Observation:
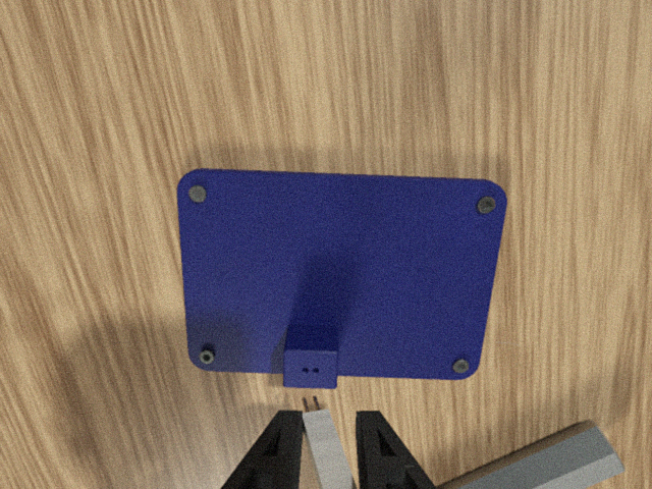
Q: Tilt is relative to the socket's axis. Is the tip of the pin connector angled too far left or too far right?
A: Too far left
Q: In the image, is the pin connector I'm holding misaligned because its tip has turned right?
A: No
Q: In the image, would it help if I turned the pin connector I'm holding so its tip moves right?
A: Yes
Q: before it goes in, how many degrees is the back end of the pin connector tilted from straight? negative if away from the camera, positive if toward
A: -2°
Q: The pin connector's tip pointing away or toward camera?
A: toward
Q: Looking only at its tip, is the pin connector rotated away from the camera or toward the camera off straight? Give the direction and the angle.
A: Toward the camera, 2°
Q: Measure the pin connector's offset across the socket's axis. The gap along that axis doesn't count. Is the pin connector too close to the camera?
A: No.
